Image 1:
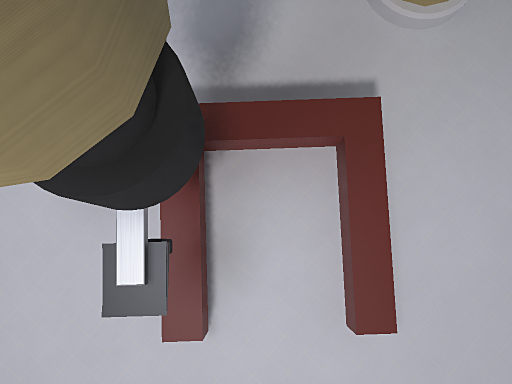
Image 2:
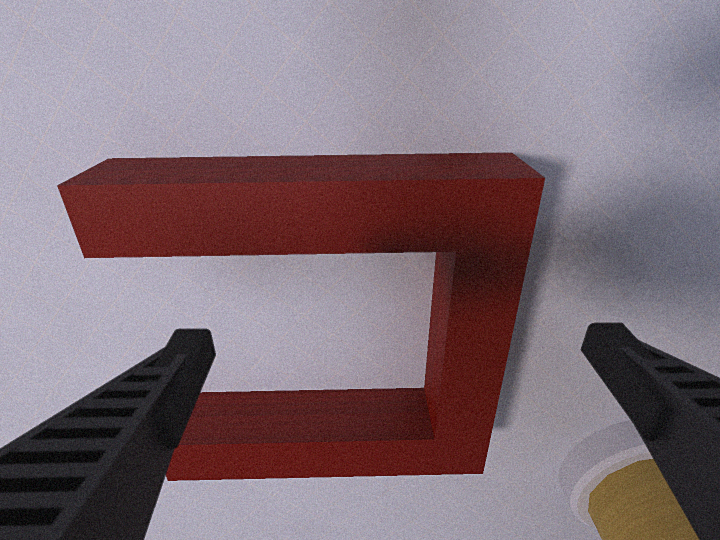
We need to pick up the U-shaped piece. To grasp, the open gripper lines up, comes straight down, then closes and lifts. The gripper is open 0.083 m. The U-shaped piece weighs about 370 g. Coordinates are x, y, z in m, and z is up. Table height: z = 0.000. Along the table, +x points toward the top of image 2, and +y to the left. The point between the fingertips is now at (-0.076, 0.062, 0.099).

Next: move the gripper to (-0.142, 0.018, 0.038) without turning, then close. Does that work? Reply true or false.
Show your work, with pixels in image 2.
Open fingertips: (383, 370) and (575, 367)
Their height above the table: 0.038 m
Way in: clear.
Between the pads: nothing. They close 0.003 m short of it.
Answer: false

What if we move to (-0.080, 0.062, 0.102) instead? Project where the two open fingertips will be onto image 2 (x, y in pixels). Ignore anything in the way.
(213, 365) and (584, 360)

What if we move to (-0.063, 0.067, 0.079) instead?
(204, 251) and (534, 247)

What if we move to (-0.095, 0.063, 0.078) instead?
(239, 347) and (525, 343)

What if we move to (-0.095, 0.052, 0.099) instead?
(266, 403) and (600, 397)

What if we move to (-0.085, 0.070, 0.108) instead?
(172, 403) and (552, 397)

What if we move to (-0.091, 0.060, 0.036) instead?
(274, 266) and (497, 263)

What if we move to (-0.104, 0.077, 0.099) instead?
(172, 430) and (495, 424)
